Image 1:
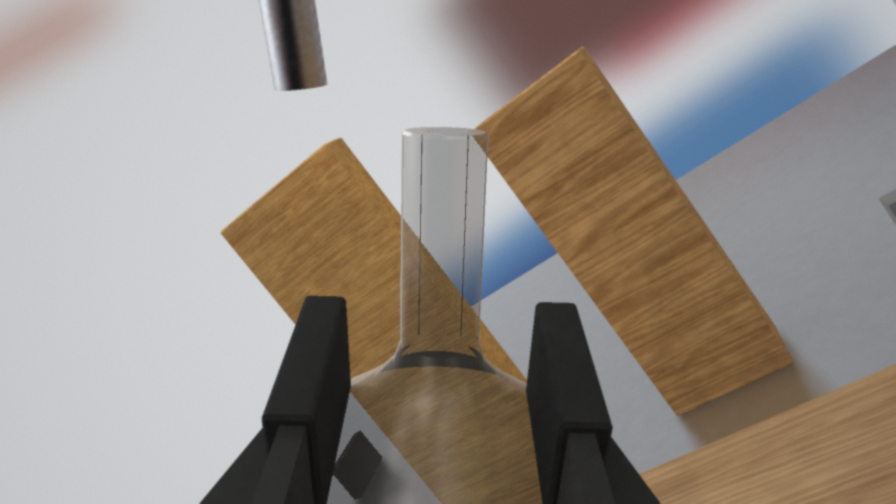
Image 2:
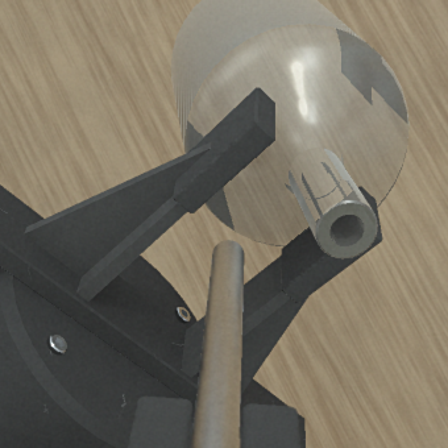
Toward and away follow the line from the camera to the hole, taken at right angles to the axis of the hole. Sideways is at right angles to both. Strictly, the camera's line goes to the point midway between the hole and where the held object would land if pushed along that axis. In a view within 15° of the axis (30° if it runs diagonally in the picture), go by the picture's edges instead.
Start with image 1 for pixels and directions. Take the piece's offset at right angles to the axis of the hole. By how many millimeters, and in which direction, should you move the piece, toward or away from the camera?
15 mm away from the camera

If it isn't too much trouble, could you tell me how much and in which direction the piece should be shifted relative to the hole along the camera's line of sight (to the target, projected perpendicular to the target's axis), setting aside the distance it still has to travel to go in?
15 mm away from the camera

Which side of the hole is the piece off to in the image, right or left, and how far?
Left, 17 mm

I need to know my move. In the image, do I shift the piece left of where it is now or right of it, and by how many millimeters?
Right of it, 17 mm

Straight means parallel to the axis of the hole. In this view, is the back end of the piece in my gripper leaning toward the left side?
Yes

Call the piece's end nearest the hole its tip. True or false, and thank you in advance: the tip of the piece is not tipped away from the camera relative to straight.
False
